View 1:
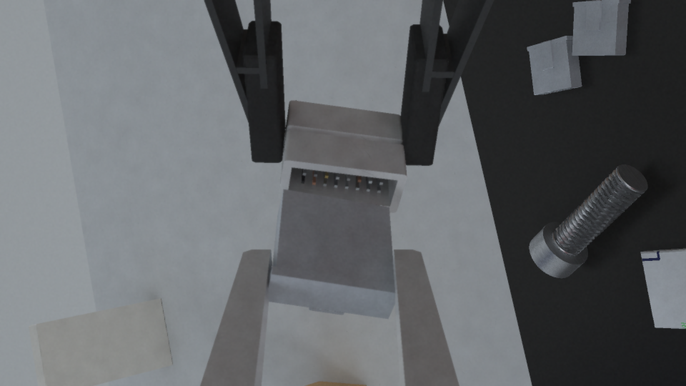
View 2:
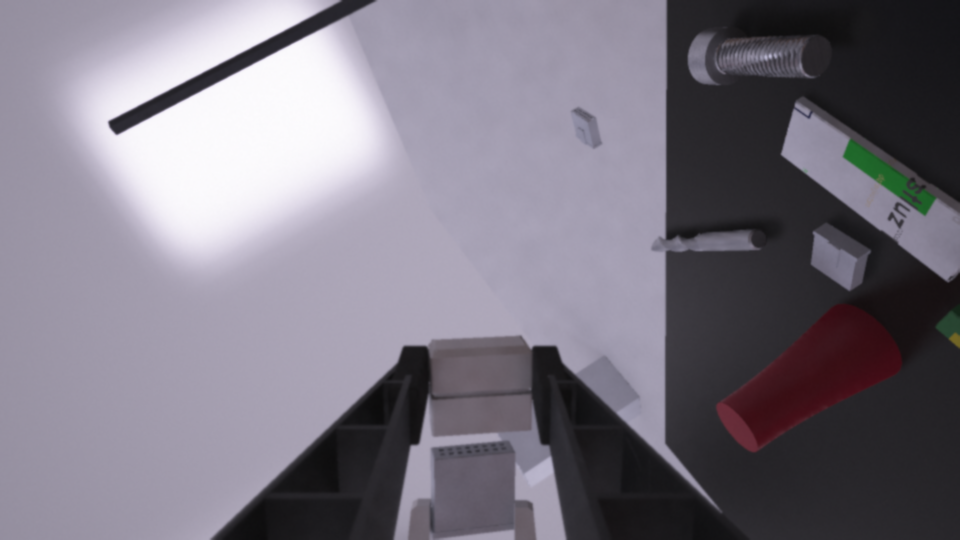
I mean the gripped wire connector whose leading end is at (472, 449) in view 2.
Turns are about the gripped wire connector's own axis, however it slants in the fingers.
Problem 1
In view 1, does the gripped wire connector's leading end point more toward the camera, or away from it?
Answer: Away
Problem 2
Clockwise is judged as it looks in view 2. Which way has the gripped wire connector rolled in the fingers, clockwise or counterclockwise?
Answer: Counterclockwise
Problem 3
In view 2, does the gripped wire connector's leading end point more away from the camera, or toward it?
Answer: Toward
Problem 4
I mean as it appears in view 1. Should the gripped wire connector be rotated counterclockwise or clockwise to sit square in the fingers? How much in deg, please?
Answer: Counterclockwise, 13°
